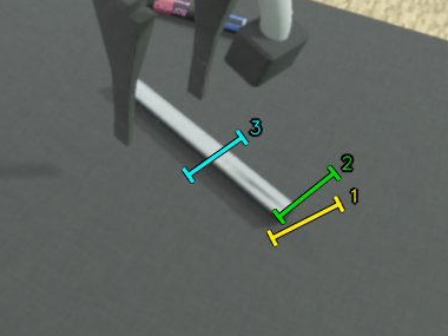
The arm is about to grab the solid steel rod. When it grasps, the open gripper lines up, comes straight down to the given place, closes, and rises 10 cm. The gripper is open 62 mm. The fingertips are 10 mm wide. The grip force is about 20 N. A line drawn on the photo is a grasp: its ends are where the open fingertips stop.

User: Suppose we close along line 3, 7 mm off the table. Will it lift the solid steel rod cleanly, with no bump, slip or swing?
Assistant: Yes
